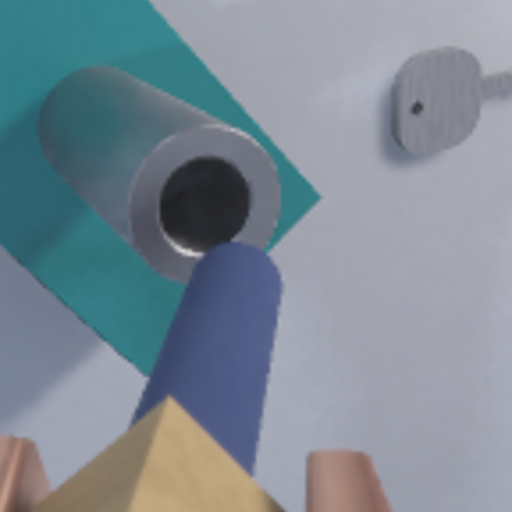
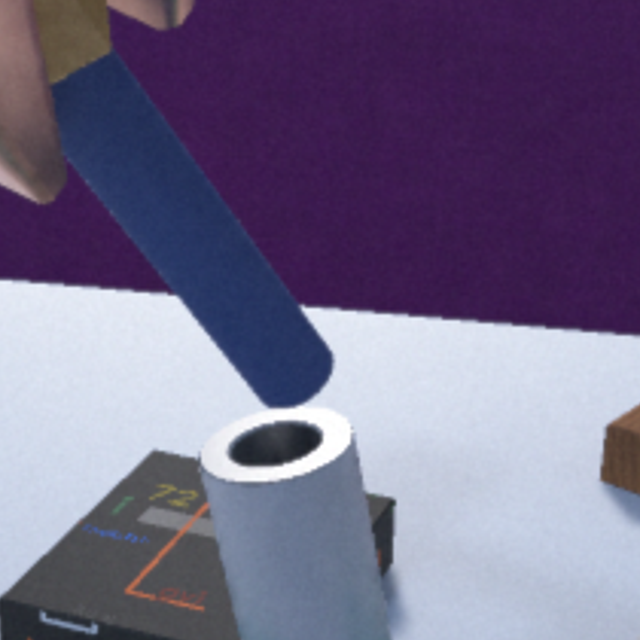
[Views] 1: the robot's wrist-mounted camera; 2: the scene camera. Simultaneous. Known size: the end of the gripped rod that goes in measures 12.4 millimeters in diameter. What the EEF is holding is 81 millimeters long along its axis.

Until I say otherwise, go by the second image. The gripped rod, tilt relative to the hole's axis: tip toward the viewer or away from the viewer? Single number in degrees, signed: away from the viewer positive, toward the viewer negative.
18
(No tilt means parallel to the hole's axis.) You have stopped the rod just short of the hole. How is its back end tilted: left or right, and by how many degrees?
Left, 20°
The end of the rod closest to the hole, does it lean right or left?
It leans right.
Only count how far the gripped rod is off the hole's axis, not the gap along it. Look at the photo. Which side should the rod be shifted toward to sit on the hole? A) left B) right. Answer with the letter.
A
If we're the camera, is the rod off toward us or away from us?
toward us
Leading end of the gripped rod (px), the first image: [236, 286]
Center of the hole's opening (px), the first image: [206, 206]
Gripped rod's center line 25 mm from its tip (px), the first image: [216, 356]
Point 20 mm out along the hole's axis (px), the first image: [260, 245]
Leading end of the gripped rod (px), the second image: [295, 375]
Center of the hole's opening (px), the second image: [275, 443]
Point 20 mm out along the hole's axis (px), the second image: [250, 321]
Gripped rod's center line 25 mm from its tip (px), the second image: [207, 259]
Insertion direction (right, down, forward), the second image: [0.17, 0.85, 0.51]
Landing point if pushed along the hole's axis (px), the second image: [311, 455]
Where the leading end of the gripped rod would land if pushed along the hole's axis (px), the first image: [203, 258]
